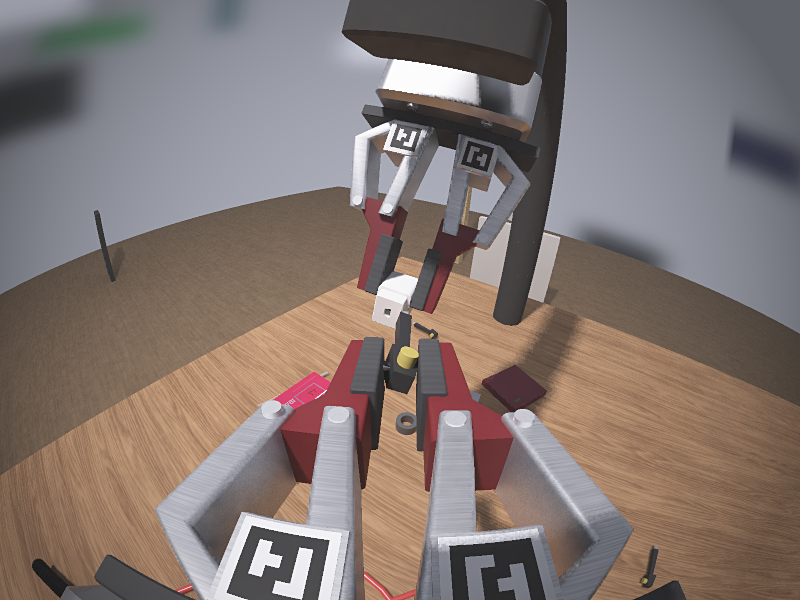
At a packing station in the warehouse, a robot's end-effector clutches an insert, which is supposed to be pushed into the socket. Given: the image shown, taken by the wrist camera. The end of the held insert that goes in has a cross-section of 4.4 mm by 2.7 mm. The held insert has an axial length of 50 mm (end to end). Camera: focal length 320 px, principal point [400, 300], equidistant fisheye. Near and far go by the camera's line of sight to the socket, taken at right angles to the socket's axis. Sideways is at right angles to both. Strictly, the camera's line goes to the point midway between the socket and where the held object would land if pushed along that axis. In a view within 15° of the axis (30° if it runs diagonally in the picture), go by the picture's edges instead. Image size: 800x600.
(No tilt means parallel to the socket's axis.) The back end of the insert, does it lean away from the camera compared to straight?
No
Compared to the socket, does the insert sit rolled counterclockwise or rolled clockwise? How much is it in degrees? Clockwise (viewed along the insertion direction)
Hard to tell from this view: somewhere between 22.0 degrees clockwise and 7.0 degrees counterclockwise. A closer look or another angle would help.
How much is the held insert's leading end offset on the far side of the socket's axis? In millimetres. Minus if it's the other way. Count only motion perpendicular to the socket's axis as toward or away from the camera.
-4.4
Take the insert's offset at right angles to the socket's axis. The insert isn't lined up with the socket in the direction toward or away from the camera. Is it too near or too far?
Too near
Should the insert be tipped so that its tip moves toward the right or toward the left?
Its tip should move toward the right.
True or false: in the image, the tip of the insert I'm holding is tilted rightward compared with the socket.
False
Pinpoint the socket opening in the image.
[387, 312]
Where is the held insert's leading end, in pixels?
[403, 314]
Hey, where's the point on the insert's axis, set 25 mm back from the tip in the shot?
[402, 342]
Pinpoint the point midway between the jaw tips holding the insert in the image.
[400, 366]
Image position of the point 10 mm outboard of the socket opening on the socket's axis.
[379, 324]
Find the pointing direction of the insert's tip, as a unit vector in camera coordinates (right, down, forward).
[0.03, -0.35, 0.93]
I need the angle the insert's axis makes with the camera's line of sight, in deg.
23.5
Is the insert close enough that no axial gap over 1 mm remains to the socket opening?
yes
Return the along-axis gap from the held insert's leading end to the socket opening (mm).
0.8
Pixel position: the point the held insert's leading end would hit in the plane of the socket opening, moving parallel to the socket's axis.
[404, 313]
